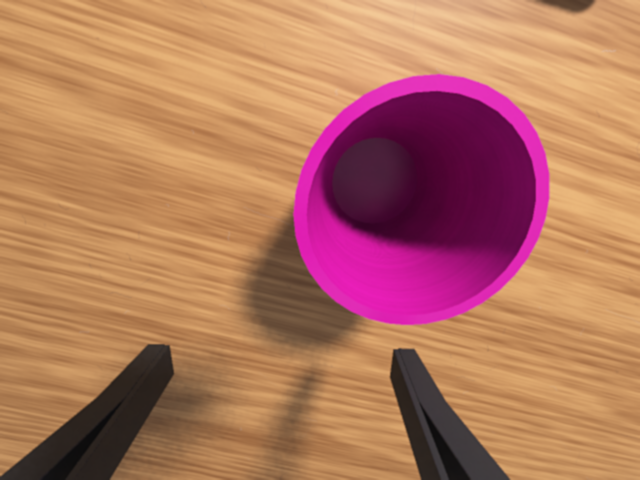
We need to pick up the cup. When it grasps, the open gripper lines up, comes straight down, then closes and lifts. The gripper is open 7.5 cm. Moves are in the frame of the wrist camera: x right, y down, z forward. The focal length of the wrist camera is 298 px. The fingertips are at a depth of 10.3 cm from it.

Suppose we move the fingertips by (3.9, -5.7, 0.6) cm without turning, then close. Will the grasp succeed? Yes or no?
Yes
